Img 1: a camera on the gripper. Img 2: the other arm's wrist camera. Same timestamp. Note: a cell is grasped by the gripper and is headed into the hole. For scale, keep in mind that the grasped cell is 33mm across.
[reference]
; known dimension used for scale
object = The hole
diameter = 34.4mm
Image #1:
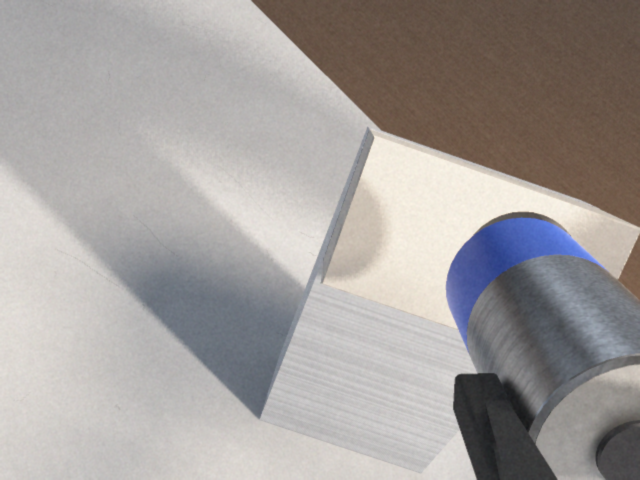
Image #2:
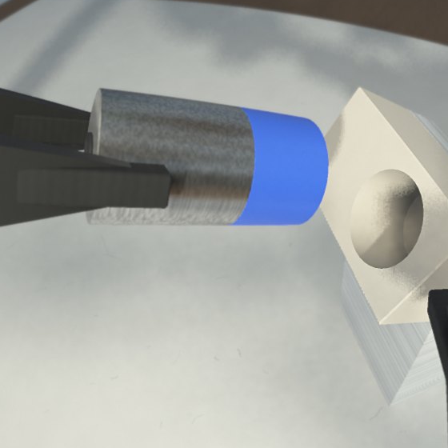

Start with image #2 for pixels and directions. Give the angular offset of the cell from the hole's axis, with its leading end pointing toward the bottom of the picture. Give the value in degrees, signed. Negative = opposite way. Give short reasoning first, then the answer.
Leading end at [296, 171]
50 mm back along its center line: [132, 158]
If it were straight, that would be at [136, 131]
The difference has a component of 27.9 px toward the bottom of the picture
At about 4.02 px/mm, that's 27.9 / 4.02 = 6.9 mm
Its rear end leans asin(6.9 / 50) = 8° that way, so its leading end points toward the top of the picture
=> -8

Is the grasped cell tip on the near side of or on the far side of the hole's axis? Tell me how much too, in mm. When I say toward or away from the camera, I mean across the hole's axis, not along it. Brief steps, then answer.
Image #2: leading end at [296, 171], hole at [383, 218]
Image #1: leading end at [515, 283], hole at [519, 270]
Let g be the gap along the axis, d the offset away from image #2's camera, and s the offset downward in image #2
s ≈ -8.4 mm
In image #2 it looks 28.8 mm out along the axis: 0.7 g + 0.72 d + 0.03 s = 28.8
In image #1 it looks -2.9 mm across the axis (right is positive): -0.88 d - 0.48 s = -2.9
Solving: g = 33.4 mm, d = 7.9 mm
=> Far side, 7.9 mm

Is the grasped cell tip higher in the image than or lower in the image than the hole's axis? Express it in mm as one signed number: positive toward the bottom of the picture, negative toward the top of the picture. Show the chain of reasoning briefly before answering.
Leading end at [296, 171], hole at [383, 218]
Gap along the axis ≈ 33.6 mm
Pushed straight in, it lands at [373, 191]
Its miss has a component of 24.1 px toward the top of the picture
Scale that way ≈ 2.88 px/mm
Offset = 24.1 / 2.88 = 8.4 mm
=> -8.4
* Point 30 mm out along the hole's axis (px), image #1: [551, 302]
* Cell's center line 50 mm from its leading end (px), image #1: [602, 407]
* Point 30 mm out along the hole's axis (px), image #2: [314, 203]
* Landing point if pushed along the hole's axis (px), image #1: [485, 250]

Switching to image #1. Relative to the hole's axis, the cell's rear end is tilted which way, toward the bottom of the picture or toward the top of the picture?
Down
